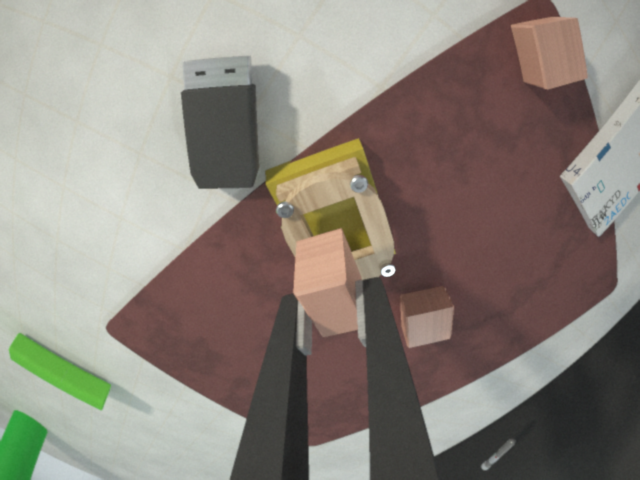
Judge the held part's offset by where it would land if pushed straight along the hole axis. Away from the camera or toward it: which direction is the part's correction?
Toward the camera.

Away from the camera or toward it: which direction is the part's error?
Away from the camera.

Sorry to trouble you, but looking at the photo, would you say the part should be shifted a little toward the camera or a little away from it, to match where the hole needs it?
toward

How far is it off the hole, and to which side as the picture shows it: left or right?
4.5 mm to the left

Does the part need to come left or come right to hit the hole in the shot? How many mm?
Right, 4.5 mm

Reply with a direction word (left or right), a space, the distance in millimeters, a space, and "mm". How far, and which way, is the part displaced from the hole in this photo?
left 4.5 mm

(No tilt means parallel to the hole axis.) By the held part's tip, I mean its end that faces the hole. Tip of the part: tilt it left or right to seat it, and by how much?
Left by 3.7°

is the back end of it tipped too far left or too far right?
left
